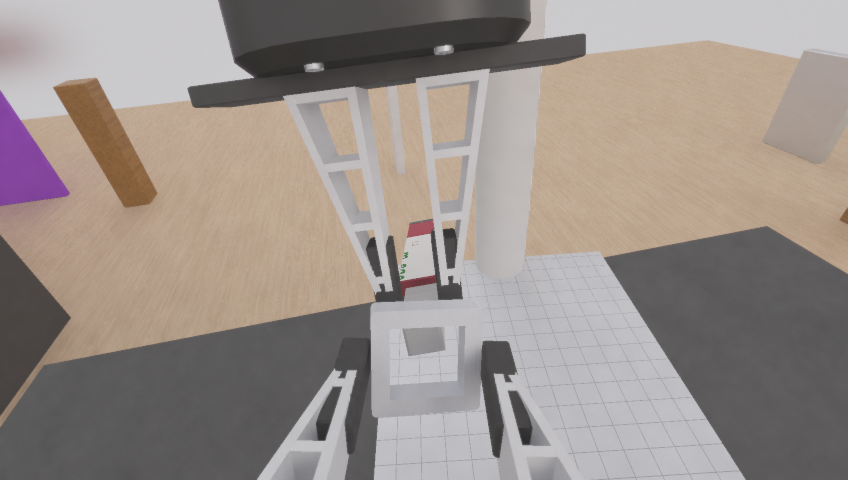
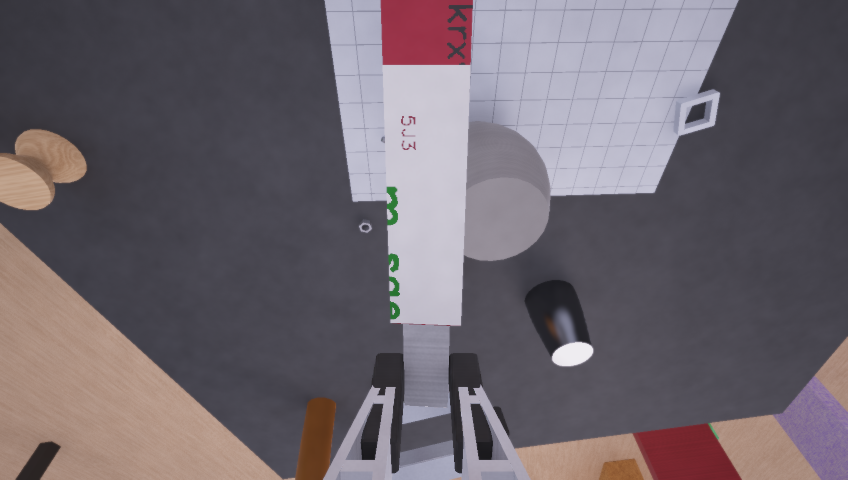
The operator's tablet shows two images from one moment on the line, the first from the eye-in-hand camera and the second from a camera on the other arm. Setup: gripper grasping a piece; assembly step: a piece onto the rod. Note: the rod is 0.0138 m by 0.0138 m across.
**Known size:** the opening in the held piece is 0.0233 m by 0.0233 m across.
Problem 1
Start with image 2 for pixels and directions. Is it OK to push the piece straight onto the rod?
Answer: No. Swing the piece's back end 9° left and 5° farther from the camera, pivoting on its leading end. Twist it 12° counterclockwise, as seen from its back end. Then guide it straight on.

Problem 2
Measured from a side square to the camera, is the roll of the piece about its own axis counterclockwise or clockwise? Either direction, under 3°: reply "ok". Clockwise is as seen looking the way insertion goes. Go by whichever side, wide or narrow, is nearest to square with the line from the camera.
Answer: ok

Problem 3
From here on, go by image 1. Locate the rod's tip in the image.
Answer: [423, 338]

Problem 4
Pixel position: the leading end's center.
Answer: [423, 350]

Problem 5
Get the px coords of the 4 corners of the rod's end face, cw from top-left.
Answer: [404, 326], [436, 321], [442, 349], [410, 355]

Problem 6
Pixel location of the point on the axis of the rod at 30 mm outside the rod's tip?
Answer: [421, 394]

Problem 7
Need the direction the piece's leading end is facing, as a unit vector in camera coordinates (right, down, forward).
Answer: [-0.14, -0.17, 0.98]

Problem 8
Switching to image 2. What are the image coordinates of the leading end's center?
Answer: [428, 419]

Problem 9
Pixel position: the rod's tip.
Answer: [427, 394]

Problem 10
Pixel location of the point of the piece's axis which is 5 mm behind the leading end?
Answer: [430, 431]

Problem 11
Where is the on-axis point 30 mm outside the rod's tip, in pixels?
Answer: [427, 460]

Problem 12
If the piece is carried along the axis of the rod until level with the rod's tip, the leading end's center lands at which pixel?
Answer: [428, 396]

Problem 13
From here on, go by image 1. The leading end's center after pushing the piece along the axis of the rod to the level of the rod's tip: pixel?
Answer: [424, 335]

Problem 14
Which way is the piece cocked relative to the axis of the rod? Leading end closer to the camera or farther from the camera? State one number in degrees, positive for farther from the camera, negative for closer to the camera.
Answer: 7

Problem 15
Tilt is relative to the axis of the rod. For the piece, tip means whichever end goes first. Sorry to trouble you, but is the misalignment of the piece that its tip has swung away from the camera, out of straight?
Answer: Yes

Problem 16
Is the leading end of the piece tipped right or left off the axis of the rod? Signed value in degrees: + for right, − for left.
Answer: -8

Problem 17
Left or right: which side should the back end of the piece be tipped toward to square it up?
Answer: Left
